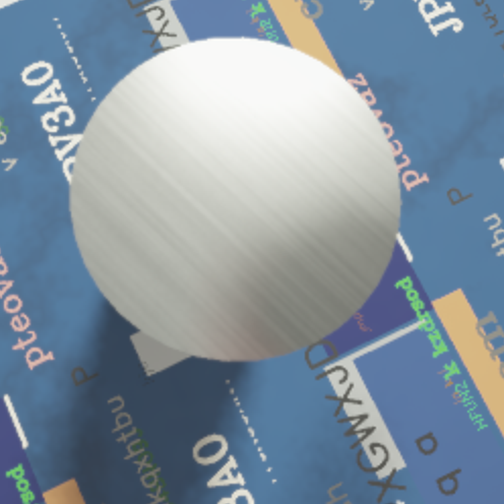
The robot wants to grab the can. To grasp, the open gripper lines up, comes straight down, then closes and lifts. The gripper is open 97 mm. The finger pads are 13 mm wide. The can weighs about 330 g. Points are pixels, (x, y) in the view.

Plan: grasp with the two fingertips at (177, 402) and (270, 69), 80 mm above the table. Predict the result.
It's held firmly, and lifts cleanly.
